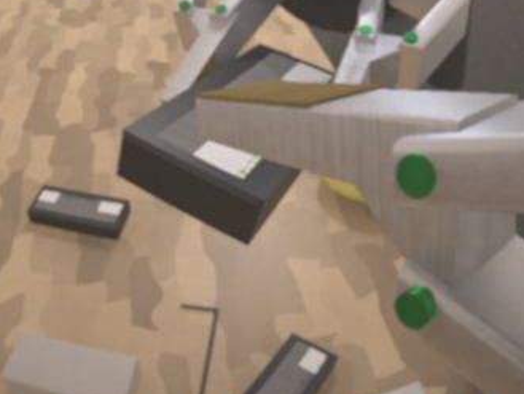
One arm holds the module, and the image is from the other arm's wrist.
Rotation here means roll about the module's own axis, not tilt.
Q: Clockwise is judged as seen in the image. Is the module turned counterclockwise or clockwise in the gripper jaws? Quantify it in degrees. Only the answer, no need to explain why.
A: Clockwise, 12 degrees
